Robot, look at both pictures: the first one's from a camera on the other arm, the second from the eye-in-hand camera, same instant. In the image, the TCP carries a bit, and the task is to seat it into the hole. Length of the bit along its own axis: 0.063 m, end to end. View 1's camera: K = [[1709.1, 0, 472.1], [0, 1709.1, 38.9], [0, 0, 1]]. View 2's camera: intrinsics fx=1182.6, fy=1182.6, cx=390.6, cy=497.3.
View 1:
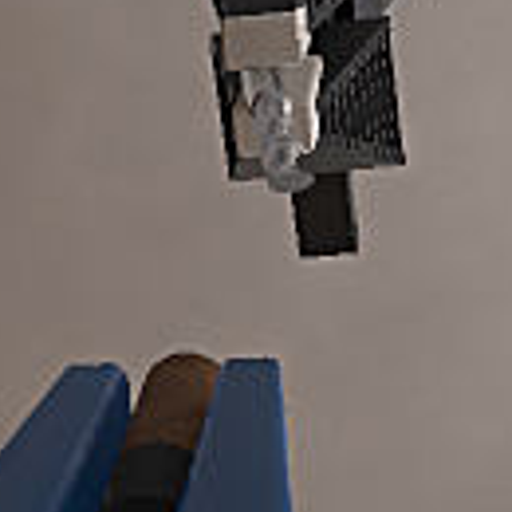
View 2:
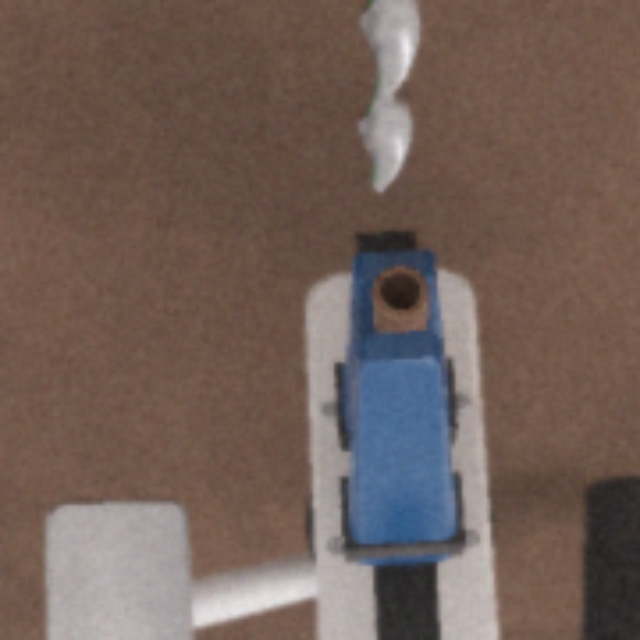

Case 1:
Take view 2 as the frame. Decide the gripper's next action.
Tilt the bit's tail end 3 deg to the left and 10 deg nearer to the camera, pivoting on its leading end. Shift the bit 0.0019 m to the right and 0.0057 m further from the camera. Then slide it straight in.
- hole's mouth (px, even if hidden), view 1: (188, 391)
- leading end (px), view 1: (291, 182)
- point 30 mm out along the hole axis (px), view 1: (227, 260)
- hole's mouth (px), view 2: (400, 291)
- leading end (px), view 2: (381, 170)
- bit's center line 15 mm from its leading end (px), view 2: (387, 68)
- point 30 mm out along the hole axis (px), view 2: (399, 196)
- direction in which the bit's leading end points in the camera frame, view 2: [-0.04, 0.37, 0.93]
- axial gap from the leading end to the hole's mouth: 0.0479 m
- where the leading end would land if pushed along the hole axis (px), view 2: (387, 328)
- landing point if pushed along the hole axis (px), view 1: (248, 368)
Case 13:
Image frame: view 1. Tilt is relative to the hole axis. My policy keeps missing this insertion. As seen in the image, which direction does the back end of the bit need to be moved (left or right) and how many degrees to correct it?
Right, 8 degrees
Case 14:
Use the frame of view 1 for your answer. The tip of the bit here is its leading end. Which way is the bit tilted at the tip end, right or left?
Right
